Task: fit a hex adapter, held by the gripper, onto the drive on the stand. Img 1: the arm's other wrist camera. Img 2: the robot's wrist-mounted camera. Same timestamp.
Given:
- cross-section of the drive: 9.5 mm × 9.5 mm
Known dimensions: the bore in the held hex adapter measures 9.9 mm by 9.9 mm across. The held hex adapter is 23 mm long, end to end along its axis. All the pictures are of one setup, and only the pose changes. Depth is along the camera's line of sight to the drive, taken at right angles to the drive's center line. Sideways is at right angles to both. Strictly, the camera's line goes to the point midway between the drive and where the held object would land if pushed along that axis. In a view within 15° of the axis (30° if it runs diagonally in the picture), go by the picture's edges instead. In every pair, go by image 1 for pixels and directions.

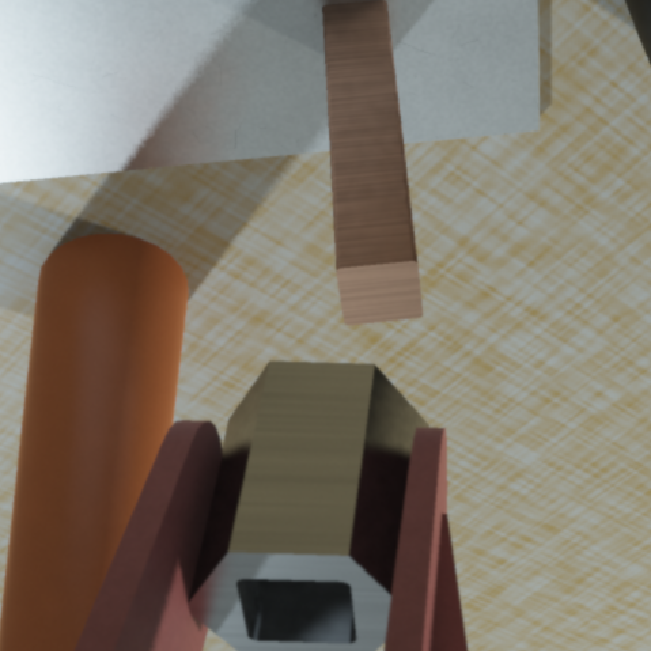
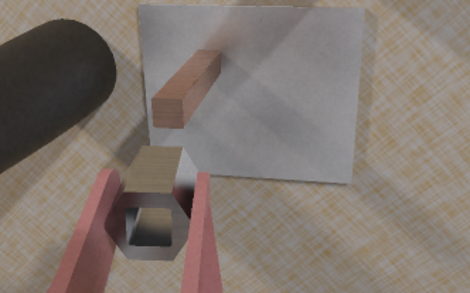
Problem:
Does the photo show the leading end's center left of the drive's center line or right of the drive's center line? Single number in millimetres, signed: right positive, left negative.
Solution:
-6.4
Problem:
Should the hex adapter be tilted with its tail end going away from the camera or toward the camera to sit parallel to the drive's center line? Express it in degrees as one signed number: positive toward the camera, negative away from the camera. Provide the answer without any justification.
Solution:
-1
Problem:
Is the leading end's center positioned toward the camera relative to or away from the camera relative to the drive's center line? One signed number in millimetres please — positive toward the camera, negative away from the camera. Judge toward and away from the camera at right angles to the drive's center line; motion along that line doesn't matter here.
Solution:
6.9
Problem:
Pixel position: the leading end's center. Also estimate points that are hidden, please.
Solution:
x=329, y=419
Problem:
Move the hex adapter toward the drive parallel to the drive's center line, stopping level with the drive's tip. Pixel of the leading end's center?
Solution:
x=322, y=253
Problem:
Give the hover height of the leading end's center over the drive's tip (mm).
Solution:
24.9

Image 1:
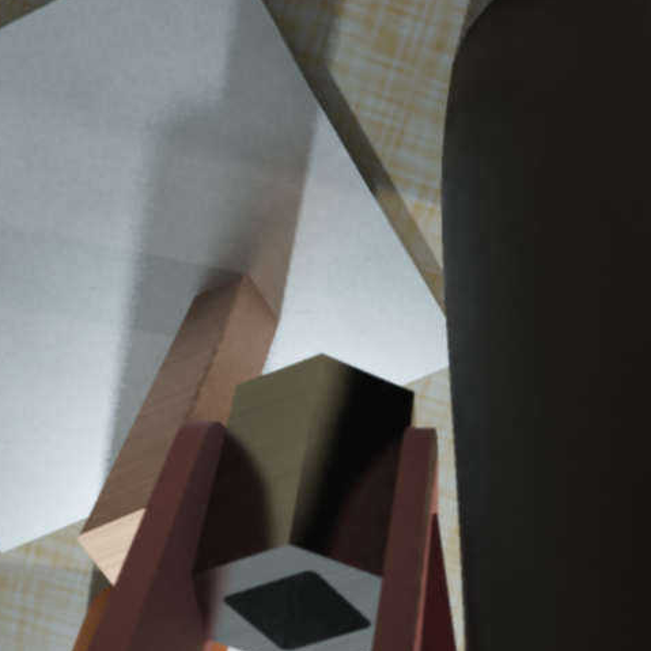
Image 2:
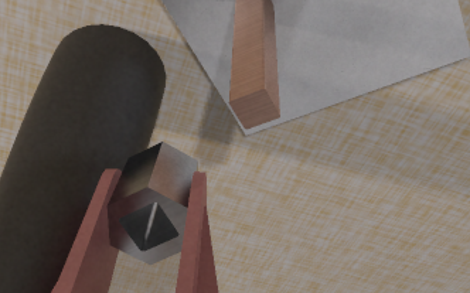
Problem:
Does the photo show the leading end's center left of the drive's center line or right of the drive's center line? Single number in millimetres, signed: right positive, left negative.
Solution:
14.5
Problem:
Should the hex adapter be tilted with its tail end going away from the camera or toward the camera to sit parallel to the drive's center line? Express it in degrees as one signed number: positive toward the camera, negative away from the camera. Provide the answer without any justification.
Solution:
15
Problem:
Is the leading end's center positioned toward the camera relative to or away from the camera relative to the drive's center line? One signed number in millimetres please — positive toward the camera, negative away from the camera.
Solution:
26.4
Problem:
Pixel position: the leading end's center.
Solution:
x=329, y=419
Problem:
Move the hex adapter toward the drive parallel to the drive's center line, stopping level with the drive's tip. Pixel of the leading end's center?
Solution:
x=333, y=403
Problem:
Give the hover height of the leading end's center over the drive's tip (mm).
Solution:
3.1

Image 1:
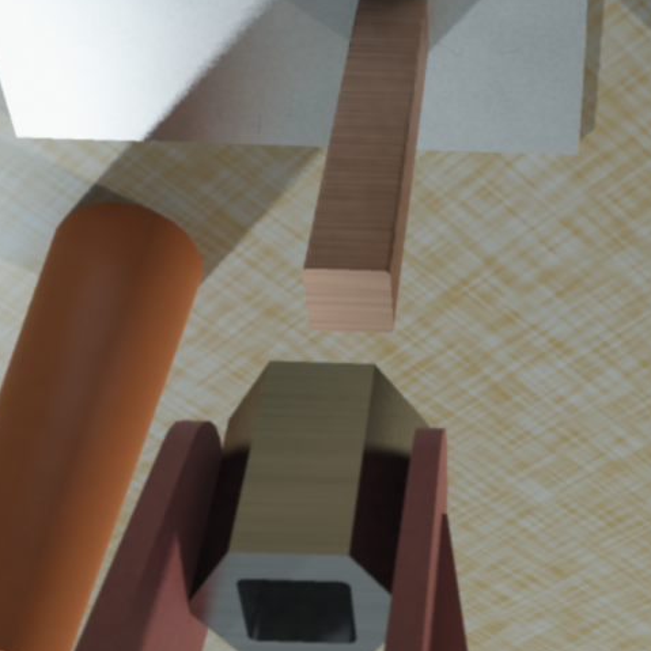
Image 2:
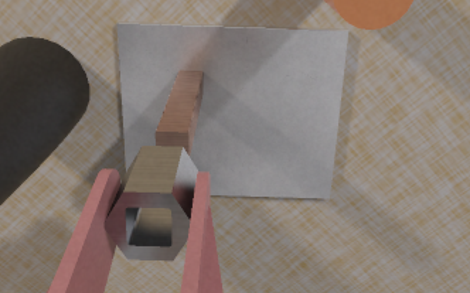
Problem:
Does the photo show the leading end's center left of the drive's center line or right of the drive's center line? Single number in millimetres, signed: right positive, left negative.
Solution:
0.0
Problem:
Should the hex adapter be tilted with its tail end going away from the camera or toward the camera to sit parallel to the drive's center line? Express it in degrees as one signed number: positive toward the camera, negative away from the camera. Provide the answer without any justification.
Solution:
0
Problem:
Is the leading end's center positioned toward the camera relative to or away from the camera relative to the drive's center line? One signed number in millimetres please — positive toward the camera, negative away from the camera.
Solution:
0.0
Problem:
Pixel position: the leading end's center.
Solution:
x=329, y=419
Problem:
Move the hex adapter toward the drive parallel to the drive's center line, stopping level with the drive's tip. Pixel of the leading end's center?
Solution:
x=348, y=301
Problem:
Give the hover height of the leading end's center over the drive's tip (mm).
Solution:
17.2

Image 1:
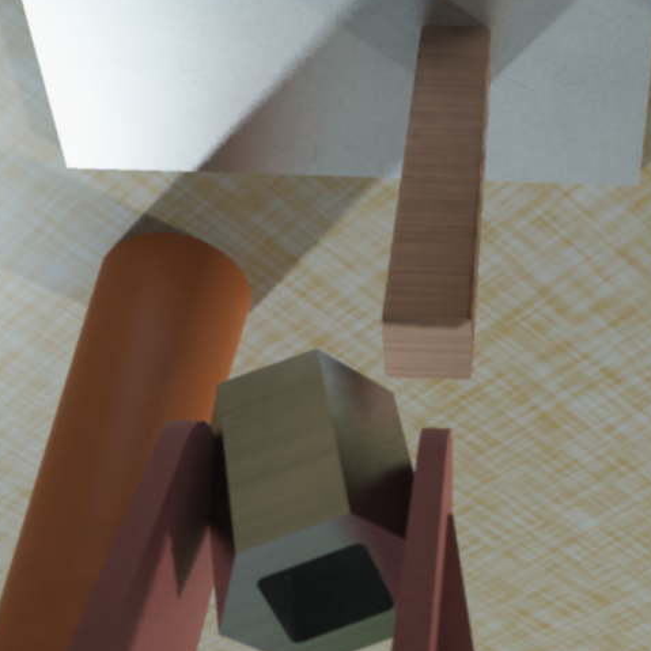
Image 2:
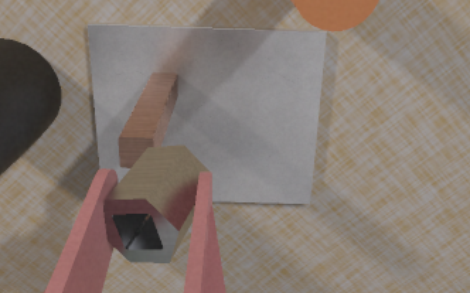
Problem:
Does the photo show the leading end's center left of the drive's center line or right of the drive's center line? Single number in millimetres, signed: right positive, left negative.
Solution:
-12.1
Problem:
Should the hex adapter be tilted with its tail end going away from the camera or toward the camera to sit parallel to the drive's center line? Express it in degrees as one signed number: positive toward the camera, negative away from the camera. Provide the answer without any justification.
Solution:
-9
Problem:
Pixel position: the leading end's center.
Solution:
x=298, y=424
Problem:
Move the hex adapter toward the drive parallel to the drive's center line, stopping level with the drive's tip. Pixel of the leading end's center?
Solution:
x=313, y=344
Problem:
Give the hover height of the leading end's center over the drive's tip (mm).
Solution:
11.4
